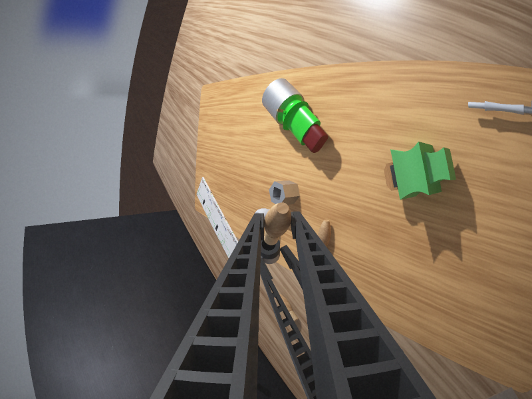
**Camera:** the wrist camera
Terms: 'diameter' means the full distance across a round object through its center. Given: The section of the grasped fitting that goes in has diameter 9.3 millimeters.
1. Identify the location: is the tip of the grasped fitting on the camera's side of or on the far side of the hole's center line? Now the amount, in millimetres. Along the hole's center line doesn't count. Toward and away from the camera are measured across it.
Camera's side, 3 mm

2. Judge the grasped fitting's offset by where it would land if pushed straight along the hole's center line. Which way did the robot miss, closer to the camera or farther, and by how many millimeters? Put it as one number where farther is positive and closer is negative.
-3 mm

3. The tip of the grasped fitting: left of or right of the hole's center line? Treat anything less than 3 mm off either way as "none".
none

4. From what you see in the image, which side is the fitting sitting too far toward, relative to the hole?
The right

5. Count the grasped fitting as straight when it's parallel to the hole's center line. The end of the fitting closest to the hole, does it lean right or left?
It leans left.

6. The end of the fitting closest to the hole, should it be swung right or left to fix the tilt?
It should be swung right.

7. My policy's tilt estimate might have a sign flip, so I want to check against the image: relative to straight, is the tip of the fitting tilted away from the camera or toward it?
The tip is tilted away from the camera.

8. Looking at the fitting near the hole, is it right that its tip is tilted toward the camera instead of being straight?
No
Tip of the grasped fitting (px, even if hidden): (271, 238)
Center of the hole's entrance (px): (268, 243)
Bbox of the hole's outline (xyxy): [261, 237, 275, 250]
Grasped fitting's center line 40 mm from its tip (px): (280, 212)
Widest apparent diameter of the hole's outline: 14 px
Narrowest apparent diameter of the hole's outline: 13 px
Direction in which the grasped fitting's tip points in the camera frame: [-0.11, 0.45, 0.89]
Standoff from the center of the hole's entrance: 18 mm
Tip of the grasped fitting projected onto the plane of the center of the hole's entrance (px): (271, 247)
